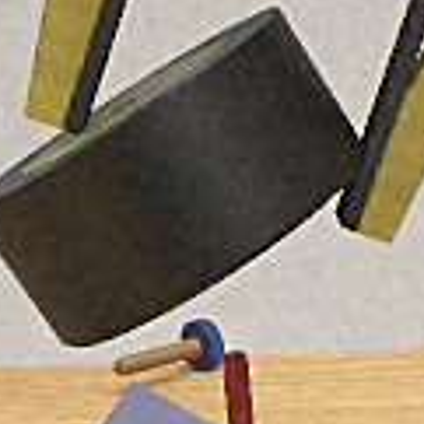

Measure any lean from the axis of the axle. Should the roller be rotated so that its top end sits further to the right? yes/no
yes

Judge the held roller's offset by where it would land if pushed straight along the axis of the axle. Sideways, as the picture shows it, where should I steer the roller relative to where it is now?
Further right
